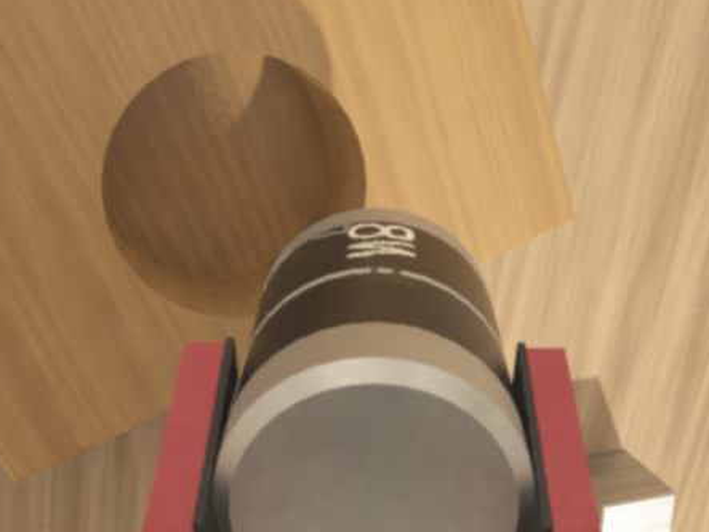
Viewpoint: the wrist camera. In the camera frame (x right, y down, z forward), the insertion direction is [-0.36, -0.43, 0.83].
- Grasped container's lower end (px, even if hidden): [377, 316]
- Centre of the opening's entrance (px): [240, 191]
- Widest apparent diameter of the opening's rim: 267 px
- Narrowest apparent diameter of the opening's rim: 264 px
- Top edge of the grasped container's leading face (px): [374, 217]
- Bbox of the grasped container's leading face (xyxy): [274, 217, 478, 406]
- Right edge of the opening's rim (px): [366, 180]
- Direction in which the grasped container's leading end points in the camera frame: [-0.04, -0.49, 0.87]
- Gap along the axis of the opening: 24.4 mm
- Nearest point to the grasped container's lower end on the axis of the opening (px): [275, 230]
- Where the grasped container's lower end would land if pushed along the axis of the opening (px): [332, 270]
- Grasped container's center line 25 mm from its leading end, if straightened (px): [435, 376]
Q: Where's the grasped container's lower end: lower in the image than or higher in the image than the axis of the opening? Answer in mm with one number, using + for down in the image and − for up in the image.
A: 15.2
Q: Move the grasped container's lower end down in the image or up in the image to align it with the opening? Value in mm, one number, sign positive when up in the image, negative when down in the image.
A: 15.2
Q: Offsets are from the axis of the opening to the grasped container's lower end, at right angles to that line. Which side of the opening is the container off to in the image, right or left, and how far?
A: Right, 15.1 mm
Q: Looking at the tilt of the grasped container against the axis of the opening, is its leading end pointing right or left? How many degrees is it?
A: 18.8° right
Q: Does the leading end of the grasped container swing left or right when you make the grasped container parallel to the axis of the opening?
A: Left
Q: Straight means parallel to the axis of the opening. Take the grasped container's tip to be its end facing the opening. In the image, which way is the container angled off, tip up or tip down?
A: Tip up
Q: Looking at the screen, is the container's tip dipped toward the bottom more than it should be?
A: No
